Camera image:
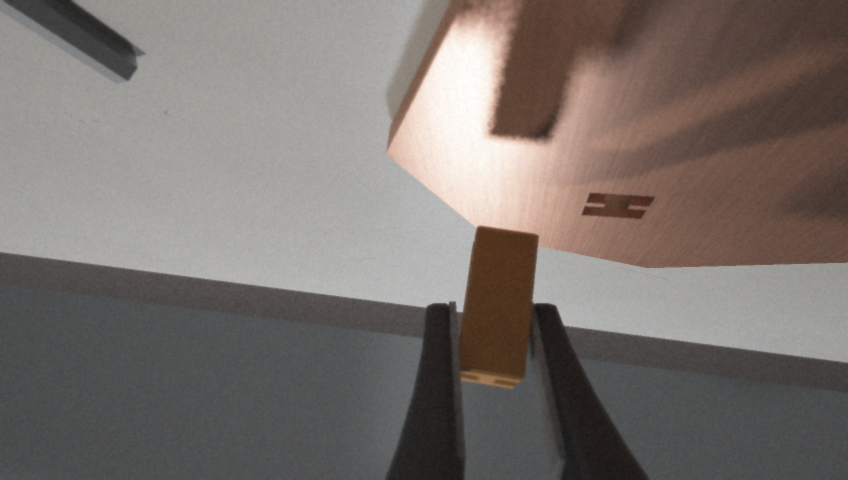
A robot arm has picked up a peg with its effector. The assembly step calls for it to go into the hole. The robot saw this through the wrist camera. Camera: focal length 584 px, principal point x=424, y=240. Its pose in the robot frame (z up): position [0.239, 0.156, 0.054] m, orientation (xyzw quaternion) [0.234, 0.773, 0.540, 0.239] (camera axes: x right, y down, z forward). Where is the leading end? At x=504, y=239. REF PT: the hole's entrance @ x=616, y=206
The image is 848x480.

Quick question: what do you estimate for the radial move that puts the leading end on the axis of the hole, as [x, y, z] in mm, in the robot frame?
[-12.5, 22.1, 0.0]
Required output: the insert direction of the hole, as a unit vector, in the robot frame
[0.00, 0.00, -1.00]
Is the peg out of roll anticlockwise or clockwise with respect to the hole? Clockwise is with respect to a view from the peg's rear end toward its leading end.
Clockwise
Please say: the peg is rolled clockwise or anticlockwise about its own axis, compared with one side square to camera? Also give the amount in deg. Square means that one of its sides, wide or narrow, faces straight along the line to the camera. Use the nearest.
5° clockwise
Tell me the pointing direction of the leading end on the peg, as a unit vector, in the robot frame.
[0.00, 0.08, -1.00]
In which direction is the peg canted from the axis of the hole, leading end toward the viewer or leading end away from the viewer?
Away
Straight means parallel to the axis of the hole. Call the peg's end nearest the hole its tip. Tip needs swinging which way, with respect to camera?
Toward the camera.
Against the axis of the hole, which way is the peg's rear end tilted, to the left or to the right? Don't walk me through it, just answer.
Left
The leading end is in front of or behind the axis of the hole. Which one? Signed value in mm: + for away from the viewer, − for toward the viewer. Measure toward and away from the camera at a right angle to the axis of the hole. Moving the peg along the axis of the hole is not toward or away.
-14.1
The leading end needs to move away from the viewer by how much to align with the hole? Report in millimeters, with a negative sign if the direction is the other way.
14.1
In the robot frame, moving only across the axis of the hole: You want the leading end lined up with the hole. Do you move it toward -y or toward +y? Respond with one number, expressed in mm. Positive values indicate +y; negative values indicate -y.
22.1
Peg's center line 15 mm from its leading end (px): x=494, y=317
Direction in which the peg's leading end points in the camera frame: [0.16, -0.92, 0.36]
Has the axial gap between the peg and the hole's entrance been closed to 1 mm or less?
No
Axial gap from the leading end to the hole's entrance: 13.1 mm
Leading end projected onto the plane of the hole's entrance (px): x=509, y=175
